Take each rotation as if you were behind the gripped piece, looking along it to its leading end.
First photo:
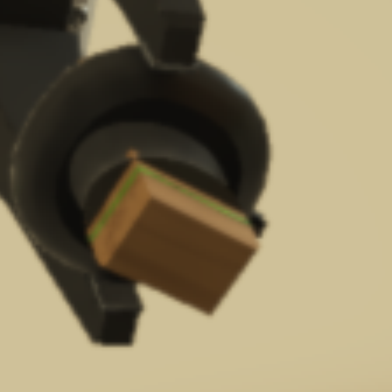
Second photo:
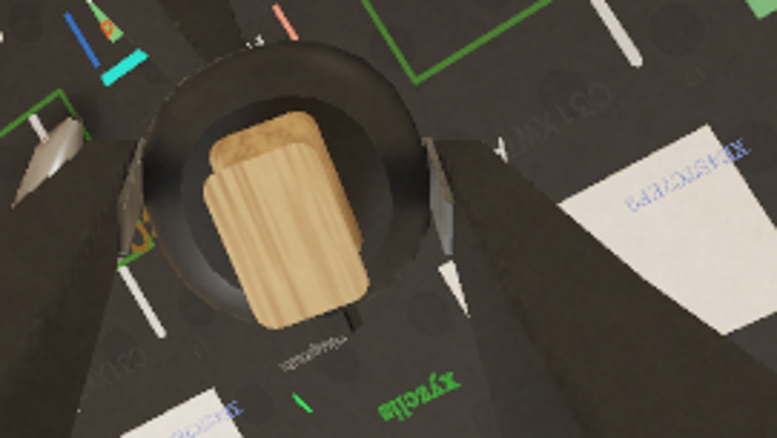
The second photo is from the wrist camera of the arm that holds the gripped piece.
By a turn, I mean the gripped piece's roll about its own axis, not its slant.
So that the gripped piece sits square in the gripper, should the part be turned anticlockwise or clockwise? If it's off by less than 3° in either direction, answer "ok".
Clockwise

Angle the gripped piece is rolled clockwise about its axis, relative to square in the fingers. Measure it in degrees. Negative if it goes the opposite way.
-22
